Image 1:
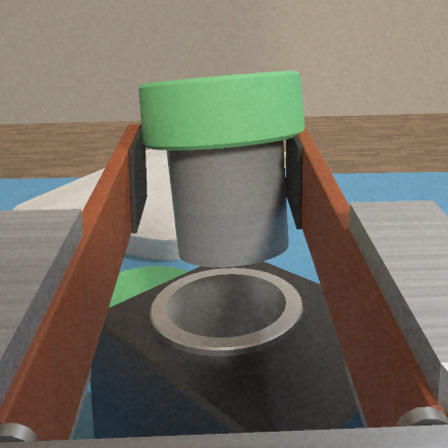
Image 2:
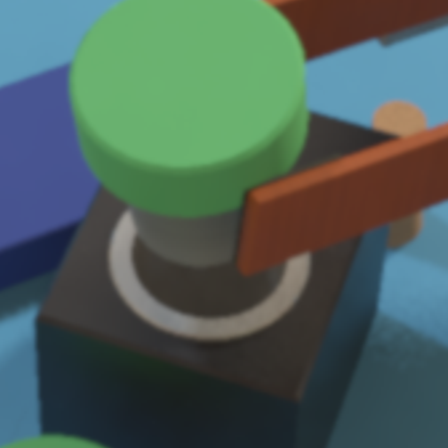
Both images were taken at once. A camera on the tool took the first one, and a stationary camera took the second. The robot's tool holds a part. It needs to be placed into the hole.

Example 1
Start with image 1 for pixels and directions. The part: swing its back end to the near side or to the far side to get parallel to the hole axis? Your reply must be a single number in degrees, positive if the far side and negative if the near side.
-7
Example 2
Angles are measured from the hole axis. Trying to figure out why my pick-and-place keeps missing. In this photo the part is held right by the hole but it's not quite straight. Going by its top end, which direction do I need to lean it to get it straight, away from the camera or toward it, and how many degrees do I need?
Toward the camera, 7°
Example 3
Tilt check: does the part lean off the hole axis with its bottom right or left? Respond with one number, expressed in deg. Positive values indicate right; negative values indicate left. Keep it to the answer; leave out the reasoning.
+2
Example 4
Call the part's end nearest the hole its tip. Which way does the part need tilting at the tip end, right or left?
Left
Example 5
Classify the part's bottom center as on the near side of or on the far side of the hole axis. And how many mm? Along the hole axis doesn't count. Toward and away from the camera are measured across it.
far side, 0.4 mm
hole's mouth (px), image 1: (226, 302)
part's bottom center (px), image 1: (233, 248)
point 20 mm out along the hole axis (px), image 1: (222, 227)
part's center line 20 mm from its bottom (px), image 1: (227, 170)
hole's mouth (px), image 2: (209, 254)
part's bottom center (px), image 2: (203, 202)
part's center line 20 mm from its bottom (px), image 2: (195, 146)
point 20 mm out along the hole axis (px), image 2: (211, 193)
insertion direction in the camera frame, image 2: [0.01, 0.66, 0.75]
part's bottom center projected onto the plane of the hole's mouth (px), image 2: (201, 245)
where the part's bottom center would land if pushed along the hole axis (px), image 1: (236, 301)
